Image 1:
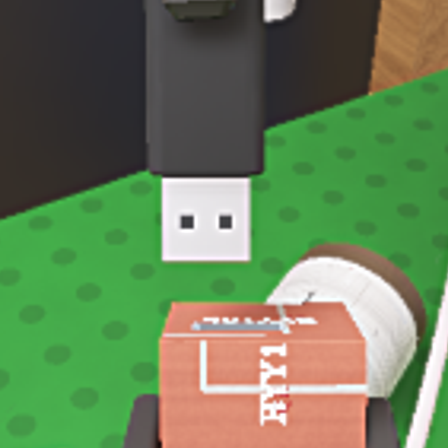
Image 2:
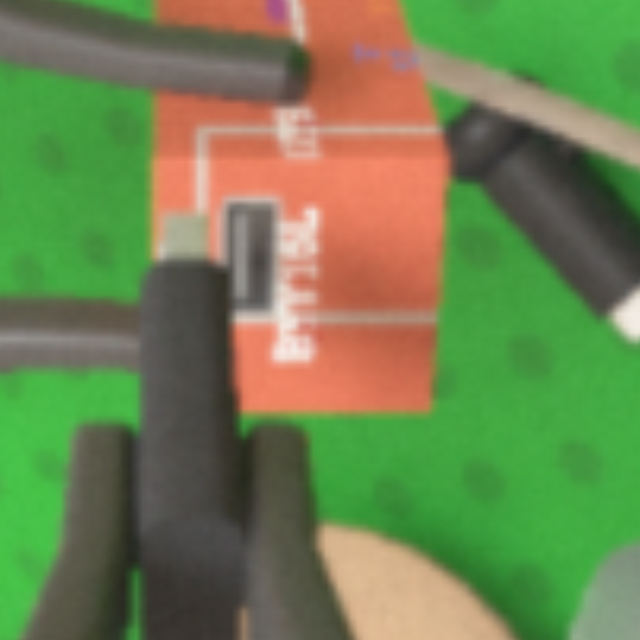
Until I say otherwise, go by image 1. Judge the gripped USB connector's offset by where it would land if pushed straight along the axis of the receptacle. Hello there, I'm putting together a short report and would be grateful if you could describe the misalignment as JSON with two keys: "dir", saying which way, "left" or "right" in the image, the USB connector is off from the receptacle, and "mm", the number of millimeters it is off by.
{"dir": "left", "mm": 4.6}
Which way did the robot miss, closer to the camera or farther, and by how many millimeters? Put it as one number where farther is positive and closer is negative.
-6.7 mm
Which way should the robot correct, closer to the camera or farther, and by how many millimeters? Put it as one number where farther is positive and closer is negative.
+6.7 mm
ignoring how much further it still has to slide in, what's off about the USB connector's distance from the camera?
it's too close
